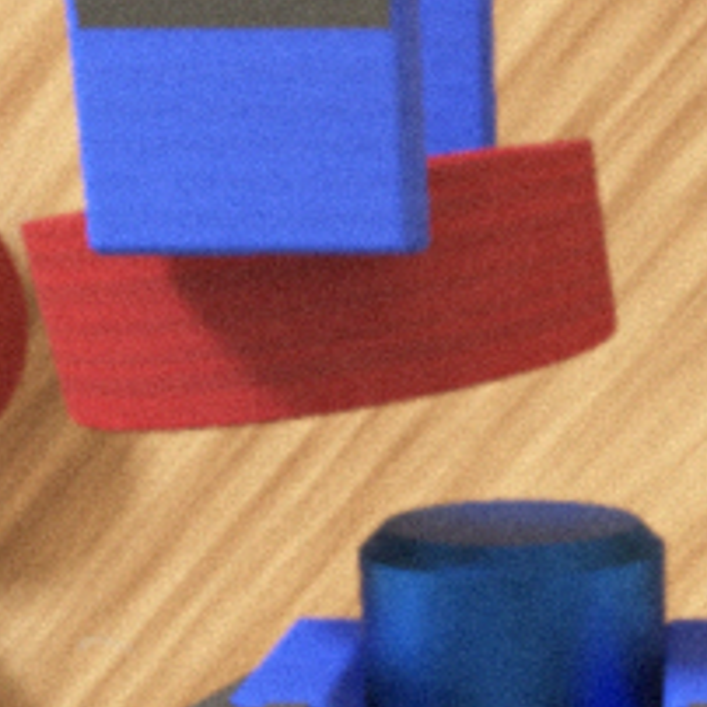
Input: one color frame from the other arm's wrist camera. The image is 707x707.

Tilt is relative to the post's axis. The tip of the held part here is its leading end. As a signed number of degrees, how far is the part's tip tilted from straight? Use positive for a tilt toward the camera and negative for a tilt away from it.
-3.0°
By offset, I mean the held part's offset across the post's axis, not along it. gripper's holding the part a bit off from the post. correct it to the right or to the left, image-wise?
to the right
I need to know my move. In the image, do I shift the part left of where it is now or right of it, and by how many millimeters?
Right of it, 12.5 mm
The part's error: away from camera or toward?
Away from the camera.
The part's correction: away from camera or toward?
Toward the camera.
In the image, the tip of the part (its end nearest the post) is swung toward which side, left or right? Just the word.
right
